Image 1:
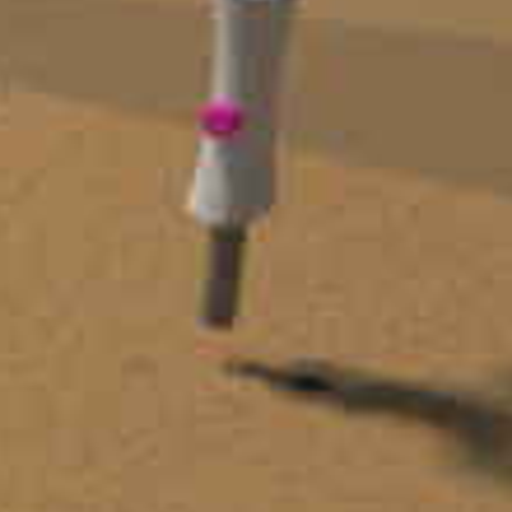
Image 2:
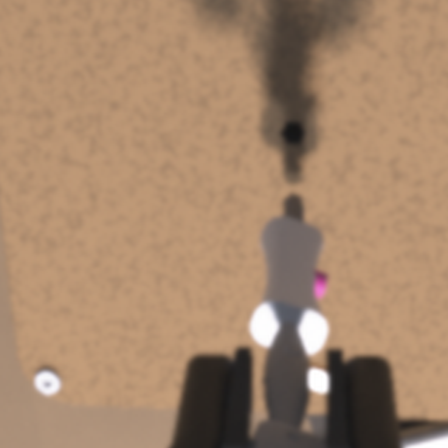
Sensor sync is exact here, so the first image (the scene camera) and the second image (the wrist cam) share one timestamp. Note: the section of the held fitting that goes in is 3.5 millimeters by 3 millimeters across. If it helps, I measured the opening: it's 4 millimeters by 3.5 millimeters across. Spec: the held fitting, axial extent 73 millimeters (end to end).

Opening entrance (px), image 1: (311, 383)
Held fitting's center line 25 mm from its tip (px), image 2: (291, 276)
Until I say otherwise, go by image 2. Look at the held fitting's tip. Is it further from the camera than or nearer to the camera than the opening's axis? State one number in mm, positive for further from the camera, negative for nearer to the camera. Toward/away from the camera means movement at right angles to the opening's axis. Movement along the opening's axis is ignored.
9.8
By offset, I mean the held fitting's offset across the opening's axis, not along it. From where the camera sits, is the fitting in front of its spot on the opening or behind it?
behind
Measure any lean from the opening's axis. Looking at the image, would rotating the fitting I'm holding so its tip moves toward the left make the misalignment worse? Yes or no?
Yes
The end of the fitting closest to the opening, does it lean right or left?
It leans left.
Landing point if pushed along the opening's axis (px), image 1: (210, 362)
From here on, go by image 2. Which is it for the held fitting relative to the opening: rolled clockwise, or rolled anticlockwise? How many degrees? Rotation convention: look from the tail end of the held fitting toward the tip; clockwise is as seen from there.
Can't tell exactly from this view: probably between 43° clockwise and 11° clockwise. I'd look again from closer, or from another side.
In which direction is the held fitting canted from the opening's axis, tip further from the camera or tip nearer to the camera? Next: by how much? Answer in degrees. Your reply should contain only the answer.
Nearer, 1°
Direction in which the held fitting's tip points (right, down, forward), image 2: [0.02, -0.46, 0.89]
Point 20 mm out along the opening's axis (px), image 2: (283, 180)
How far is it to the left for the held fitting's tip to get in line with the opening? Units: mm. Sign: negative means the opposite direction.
2.1
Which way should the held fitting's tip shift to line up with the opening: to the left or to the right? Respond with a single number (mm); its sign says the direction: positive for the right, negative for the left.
-2.1
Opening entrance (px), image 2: (293, 133)
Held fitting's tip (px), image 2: (293, 202)
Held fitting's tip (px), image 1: (217, 321)
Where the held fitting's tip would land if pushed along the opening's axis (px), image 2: (295, 191)
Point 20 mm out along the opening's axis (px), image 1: (342, 206)
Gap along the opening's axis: 4.6 mm
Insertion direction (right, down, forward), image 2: [0.08, -0.44, 0.90]
